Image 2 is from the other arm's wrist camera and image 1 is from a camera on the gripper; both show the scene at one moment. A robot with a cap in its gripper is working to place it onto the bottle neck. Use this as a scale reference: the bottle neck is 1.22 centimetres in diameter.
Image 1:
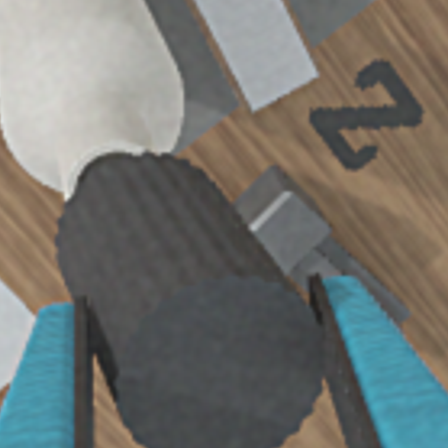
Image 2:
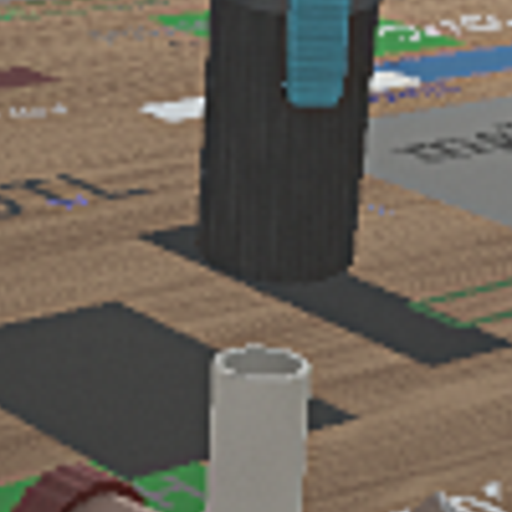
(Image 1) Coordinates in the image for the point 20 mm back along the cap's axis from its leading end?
(190, 318)
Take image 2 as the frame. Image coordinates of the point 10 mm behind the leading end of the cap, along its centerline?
(281, 171)
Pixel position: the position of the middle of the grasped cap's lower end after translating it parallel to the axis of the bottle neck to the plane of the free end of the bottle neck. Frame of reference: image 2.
(268, 366)
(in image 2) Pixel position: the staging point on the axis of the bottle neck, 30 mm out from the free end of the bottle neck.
(276, 121)
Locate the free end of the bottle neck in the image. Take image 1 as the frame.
(116, 191)
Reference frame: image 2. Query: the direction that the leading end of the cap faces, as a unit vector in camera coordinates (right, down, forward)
[-0.07, 0.81, 0.58]
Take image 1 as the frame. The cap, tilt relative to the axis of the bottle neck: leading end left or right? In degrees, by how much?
6 degrees left
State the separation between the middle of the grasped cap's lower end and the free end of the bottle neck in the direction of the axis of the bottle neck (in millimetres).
15
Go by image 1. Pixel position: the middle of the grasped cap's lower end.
(142, 236)
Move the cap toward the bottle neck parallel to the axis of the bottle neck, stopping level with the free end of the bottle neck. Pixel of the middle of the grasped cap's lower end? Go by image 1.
(126, 185)
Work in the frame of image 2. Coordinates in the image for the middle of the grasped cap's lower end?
(275, 250)
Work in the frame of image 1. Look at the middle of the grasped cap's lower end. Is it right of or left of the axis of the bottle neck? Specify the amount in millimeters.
1 mm right
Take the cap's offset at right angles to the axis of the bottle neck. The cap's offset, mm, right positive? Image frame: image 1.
1 mm
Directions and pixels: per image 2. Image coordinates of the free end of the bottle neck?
(262, 362)
